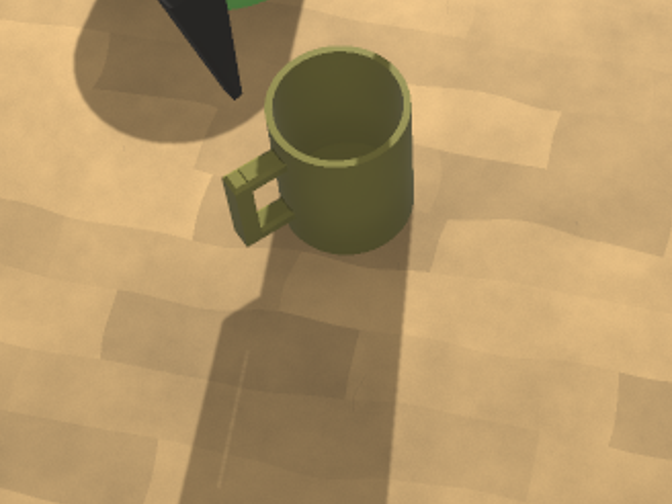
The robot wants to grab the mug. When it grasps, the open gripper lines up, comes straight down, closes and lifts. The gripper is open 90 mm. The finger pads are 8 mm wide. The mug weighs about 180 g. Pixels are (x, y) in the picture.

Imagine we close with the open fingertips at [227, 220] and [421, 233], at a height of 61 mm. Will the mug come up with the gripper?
No
